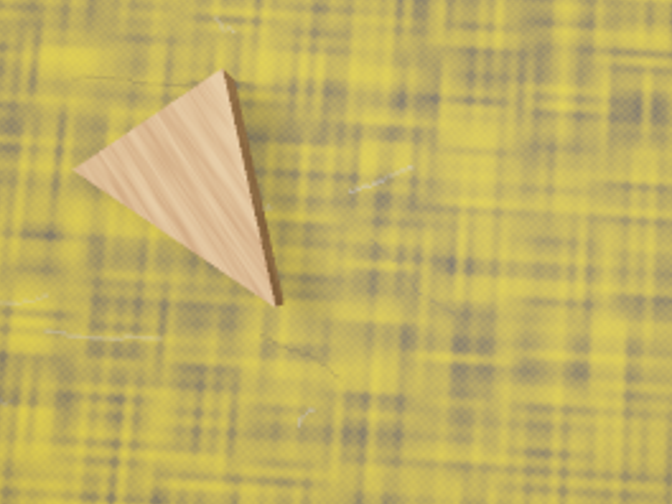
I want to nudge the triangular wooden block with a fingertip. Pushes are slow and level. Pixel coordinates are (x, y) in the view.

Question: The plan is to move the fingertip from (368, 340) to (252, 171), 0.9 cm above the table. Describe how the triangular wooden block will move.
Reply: It slides along with almost no turn.
